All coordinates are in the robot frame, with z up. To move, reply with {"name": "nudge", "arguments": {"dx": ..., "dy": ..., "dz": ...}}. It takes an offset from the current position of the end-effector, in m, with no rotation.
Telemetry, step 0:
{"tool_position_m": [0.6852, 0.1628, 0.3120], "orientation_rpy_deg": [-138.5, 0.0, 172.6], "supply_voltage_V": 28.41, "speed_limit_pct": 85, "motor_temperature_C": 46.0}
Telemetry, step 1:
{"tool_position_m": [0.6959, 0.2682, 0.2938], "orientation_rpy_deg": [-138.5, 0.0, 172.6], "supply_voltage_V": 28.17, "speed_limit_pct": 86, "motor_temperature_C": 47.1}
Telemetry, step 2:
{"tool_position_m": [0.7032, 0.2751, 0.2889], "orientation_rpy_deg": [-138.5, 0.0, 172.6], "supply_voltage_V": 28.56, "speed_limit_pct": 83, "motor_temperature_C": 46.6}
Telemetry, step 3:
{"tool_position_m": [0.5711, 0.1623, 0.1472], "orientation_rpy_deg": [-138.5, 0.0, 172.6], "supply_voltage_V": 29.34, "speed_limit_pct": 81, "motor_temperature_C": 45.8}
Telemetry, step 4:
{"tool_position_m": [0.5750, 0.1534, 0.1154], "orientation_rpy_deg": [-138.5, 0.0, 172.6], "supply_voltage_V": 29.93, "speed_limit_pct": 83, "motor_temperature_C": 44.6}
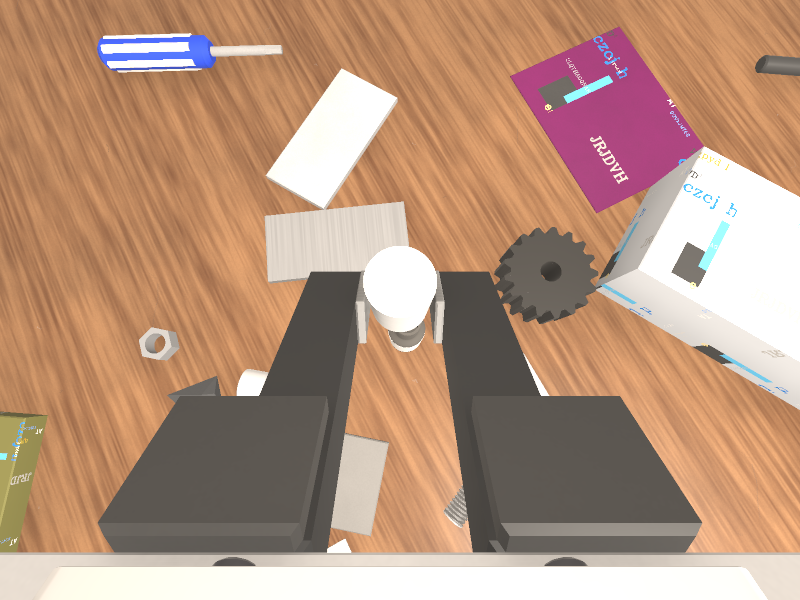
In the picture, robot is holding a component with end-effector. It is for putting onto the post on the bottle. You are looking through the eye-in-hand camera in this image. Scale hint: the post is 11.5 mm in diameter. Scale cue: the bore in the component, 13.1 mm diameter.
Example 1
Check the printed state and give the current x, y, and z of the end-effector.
[0.5750, 0.1534, 0.1154]
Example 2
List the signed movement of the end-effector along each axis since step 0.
[-0.1102, -0.0094, -0.1966]
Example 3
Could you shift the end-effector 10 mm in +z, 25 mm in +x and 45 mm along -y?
{"name": "nudge", "arguments": {"dx": 0.0250, "dy": -0.0450, "dz": 0.0100}}
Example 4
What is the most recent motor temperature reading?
44.6 C
